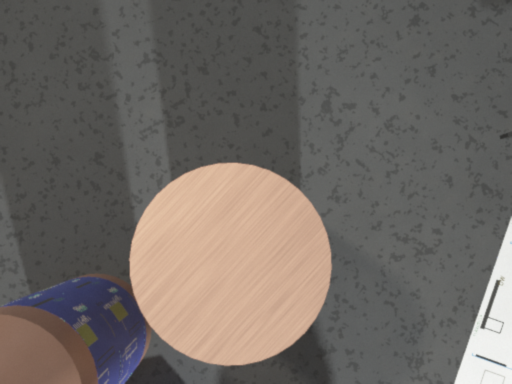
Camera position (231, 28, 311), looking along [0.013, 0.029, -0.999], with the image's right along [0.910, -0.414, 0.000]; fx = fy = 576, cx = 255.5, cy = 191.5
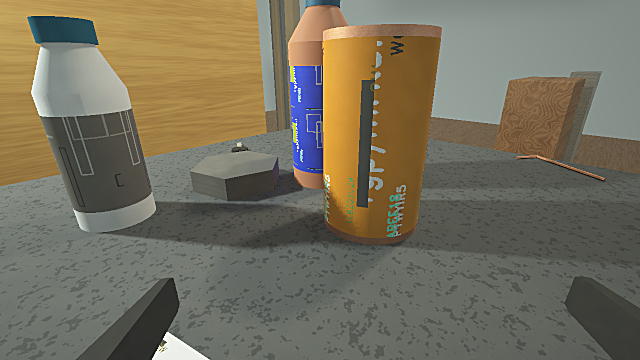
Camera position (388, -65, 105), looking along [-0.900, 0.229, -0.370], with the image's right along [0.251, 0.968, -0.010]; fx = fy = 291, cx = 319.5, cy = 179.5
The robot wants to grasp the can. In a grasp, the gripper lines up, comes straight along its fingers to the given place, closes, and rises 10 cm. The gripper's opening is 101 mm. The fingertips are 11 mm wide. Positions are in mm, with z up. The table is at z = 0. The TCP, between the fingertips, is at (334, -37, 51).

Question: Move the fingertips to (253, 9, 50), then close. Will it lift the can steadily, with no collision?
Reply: No.

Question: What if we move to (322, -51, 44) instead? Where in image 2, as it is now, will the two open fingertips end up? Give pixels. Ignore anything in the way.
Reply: (140, 287) and (486, 286)

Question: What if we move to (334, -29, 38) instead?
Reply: (216, 321) and (578, 321)

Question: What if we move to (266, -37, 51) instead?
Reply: (204, 189) and (420, 188)

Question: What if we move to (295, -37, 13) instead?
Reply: (211, 296) and (447, 296)
